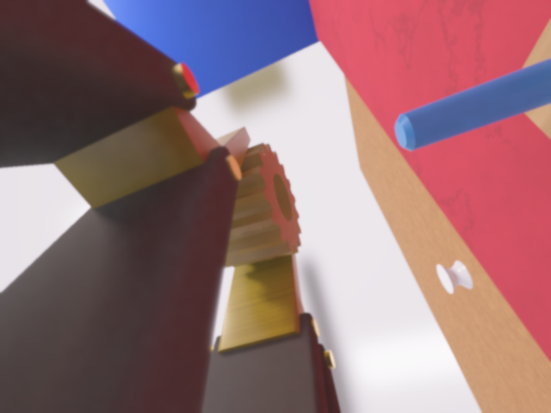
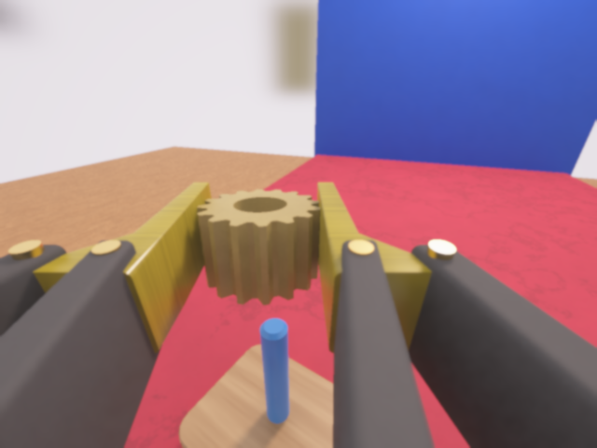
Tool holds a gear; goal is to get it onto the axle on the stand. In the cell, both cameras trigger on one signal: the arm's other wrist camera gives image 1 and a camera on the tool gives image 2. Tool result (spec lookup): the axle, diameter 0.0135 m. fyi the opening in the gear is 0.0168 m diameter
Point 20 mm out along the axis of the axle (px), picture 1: [344, 154]
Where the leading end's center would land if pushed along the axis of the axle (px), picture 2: [269, 357]
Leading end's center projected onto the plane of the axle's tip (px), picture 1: [423, 149]
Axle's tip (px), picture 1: [400, 134]
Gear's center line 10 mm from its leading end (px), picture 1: [256, 205]
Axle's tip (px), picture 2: [273, 325]
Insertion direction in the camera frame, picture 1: [0.93, -0.31, -0.22]
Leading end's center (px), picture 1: [283, 197]
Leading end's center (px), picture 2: [263, 270]
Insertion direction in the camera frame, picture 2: [0.00, 0.90, 0.43]
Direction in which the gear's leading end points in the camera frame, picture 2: [-0.01, 0.93, 0.36]
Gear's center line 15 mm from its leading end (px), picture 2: [261, 230]
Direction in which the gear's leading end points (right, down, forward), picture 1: [0.92, -0.27, -0.28]

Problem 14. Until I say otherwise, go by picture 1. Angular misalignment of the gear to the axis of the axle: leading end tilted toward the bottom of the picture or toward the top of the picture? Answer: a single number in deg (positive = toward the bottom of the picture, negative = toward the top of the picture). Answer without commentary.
+2

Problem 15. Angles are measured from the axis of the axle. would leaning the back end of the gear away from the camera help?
no

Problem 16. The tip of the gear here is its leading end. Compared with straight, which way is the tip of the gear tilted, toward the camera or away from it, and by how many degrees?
Toward the camera, 4°

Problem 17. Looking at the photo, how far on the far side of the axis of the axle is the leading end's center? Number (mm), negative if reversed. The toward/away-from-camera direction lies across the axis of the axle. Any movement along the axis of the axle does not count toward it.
-16

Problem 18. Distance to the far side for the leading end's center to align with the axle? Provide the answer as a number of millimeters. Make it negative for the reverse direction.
+16
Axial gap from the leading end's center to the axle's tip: 44 mm

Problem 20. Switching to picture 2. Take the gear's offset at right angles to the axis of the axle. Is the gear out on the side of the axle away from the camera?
No
